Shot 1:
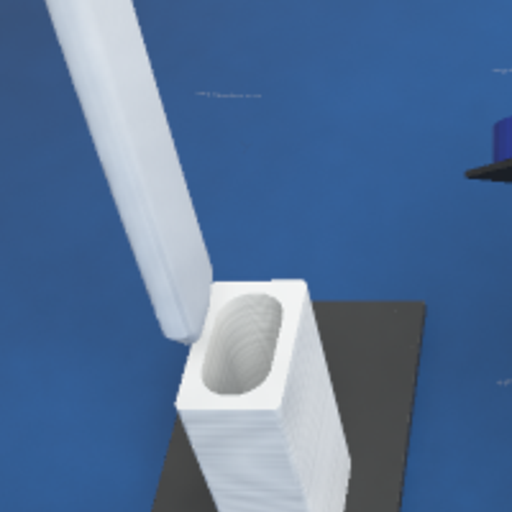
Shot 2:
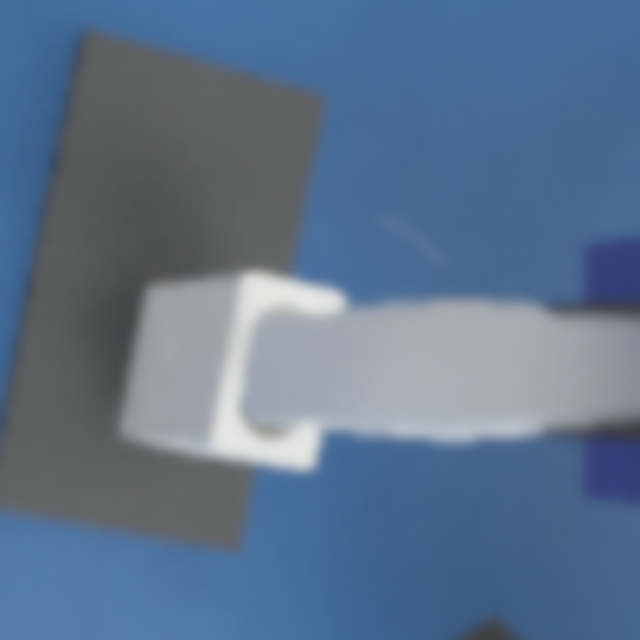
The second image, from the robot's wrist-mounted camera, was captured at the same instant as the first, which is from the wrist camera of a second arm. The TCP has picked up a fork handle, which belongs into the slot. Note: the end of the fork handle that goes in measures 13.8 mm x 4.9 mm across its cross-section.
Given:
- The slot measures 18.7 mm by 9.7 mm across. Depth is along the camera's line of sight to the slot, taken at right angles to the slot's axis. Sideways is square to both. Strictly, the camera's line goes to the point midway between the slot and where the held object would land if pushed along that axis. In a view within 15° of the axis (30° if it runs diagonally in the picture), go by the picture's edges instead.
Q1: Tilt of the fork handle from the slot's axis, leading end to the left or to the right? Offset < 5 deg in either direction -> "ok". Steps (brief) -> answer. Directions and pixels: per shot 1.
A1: Leading end at (194, 321)
30 mm back along its center line: (135, 144)
If it were straight, that would be at (135, 144)
The difference has a component of 0.0 px to the right
At about 8.57 px/mm, that's 0.0 / 8.57 = 0.0 mm
Its back end leans asin(0.0 / 30) = 0° that way
So: ok
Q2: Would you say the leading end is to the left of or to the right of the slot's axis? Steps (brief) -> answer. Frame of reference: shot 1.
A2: Leading end at (194, 321), slot at (242, 342)
Gap along the axis ≈ 4.9 mm
Pushed straight in, it lands at (203, 345)
Its miss has a component of 38.2 px to the left
Scale that way ≈ 7.41 px/mm
Offset = 38.2 / 7.41 = 5.2 mm
So: left
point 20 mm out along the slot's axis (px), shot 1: (208, 233)
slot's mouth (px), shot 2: (278, 371)
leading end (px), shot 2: (253, 367)
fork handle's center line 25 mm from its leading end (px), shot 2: (333, 368)
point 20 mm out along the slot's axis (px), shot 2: (340, 372)
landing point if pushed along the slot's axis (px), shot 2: (239, 367)
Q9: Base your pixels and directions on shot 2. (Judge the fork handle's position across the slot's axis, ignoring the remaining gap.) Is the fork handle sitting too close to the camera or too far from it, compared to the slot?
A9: Too close
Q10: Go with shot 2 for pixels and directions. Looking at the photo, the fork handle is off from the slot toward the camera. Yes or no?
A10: Yes
